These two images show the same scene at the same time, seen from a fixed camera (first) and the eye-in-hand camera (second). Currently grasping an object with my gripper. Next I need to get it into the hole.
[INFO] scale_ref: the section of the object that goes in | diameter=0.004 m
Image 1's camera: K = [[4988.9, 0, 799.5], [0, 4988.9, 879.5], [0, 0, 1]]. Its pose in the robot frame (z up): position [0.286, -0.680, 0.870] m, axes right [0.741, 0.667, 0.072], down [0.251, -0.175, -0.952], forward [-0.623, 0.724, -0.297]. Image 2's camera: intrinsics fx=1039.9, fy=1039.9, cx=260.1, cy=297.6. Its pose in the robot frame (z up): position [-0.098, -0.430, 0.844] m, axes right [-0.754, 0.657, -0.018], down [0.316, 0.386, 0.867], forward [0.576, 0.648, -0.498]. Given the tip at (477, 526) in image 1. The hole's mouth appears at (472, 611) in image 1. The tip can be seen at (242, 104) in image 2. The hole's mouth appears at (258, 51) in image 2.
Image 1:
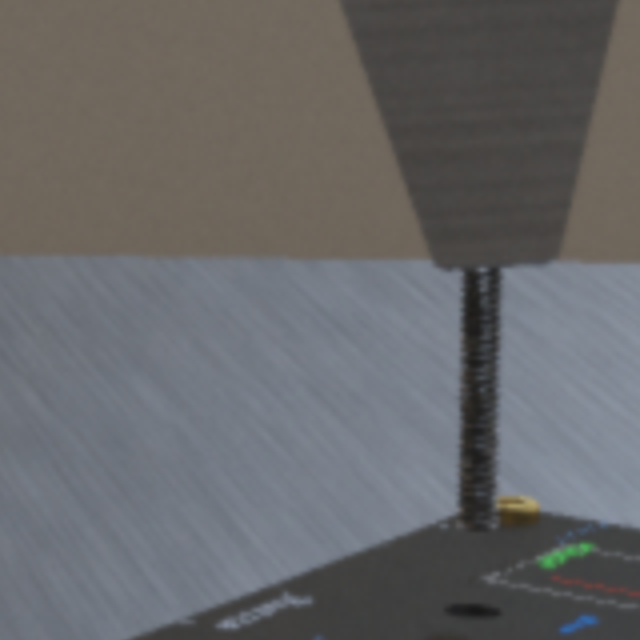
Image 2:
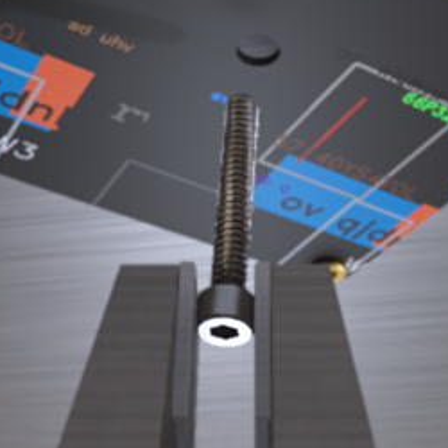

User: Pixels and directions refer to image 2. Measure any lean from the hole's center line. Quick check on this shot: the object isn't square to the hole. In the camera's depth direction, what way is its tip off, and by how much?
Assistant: Away from the camera, 2°

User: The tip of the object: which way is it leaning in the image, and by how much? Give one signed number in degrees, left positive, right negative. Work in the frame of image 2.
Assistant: -2°

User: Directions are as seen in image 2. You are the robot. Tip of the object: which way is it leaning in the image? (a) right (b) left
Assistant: a
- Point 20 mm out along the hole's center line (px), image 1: (483, 401)
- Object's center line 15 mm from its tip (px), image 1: (480, 368)
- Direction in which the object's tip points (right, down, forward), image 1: [-0.04, 0.94, 0.33]
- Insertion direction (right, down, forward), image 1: [-0.07, 0.95, 0.30]
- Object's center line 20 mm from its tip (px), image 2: (231, 241)
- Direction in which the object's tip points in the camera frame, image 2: [0.05, -0.85, 0.53]
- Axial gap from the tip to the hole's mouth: 8.6 mm
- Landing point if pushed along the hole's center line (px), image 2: (244, 50)
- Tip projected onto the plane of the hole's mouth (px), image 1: (472, 615)
